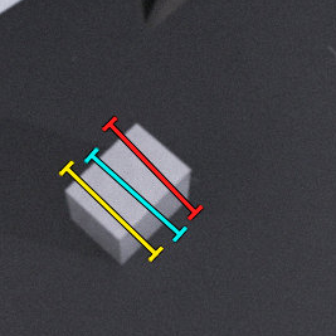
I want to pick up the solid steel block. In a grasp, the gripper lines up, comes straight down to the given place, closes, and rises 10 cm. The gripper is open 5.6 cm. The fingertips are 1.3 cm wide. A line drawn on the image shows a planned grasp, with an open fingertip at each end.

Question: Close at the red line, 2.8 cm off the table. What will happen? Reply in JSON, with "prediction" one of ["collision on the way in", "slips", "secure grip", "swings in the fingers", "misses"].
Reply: {"prediction": "secure grip"}
